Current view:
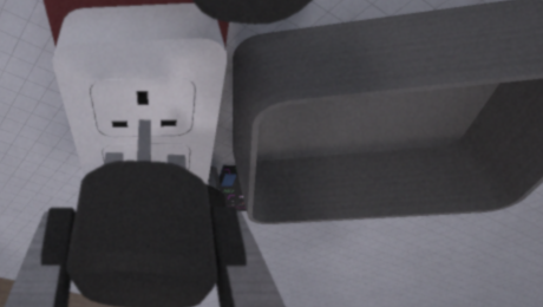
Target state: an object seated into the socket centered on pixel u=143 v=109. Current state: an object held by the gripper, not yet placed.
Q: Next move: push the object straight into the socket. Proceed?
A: Not yet. Tilt the object's back end 2° right, pivoting on its tip. Move the object 0.5 mm left and 16.9 mm away from the camera. Then slide it straight in.
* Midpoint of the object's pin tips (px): (145, 140)
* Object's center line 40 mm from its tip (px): (141, 269)

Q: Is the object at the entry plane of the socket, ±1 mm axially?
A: No
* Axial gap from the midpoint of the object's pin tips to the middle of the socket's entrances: 27.9 mm
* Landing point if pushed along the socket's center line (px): (144, 82)
